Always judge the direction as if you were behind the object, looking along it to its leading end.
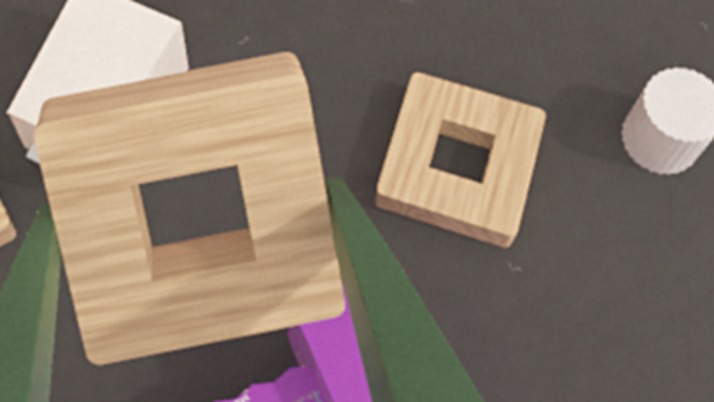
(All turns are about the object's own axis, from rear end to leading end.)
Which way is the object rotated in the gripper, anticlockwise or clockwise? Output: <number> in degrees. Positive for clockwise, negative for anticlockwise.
-7
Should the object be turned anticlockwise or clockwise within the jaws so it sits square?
clockwise
